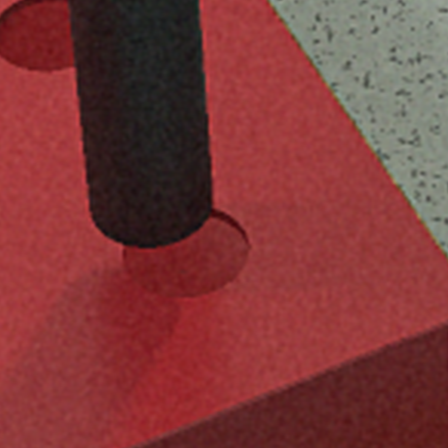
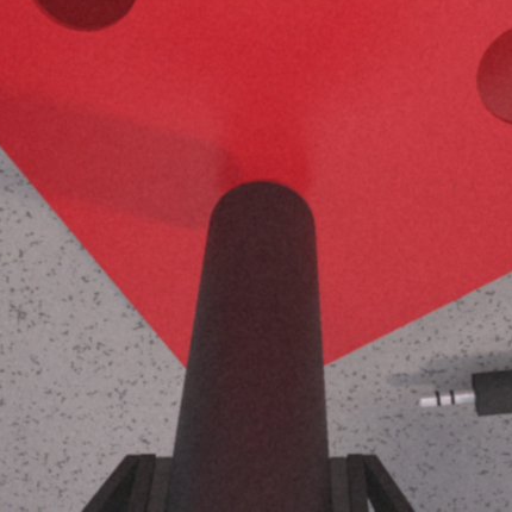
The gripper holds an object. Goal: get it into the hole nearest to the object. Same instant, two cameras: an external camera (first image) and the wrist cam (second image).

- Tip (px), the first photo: (151, 202)
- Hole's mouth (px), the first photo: (186, 251)
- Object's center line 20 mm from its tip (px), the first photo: (141, 92)
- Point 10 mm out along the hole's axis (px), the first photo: (181, 198)
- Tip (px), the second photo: (262, 228)
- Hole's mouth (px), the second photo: (263, 224)
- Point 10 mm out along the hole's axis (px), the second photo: (261, 256)
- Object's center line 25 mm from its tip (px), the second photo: (257, 325)
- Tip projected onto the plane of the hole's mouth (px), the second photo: (263, 202)
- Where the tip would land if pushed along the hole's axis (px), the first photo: (155, 248)
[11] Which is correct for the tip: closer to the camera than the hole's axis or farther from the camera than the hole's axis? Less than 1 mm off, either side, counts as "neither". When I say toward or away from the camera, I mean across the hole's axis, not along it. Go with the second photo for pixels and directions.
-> Closer
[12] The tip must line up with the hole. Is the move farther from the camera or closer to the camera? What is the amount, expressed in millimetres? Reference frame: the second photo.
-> 4.1 mm farther
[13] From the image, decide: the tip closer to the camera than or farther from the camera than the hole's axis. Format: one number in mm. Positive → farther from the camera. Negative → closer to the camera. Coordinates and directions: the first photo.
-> 1.0
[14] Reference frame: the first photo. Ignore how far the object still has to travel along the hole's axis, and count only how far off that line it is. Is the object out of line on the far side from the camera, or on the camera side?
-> On the far side from the camera, 1.0 mm.
